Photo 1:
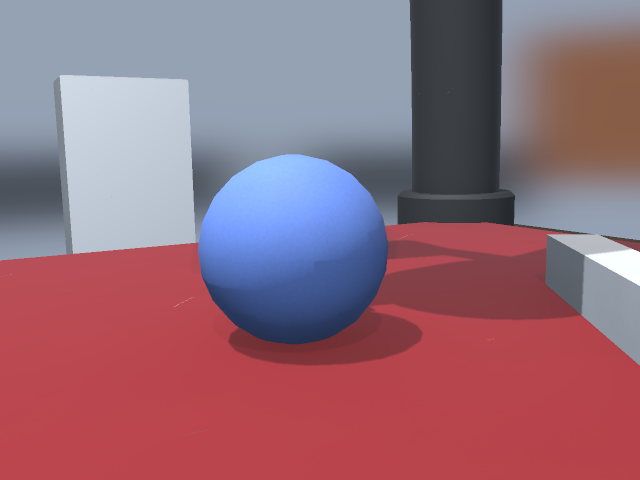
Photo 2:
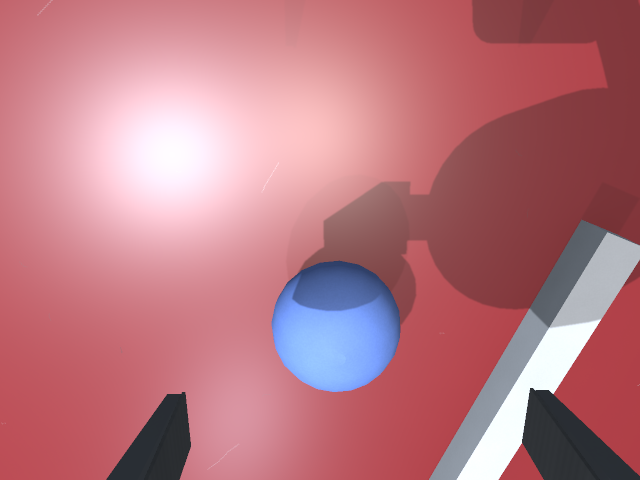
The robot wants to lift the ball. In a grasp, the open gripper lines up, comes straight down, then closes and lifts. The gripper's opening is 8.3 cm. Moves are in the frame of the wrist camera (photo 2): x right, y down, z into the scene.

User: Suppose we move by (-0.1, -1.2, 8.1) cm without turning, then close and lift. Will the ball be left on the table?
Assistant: No.
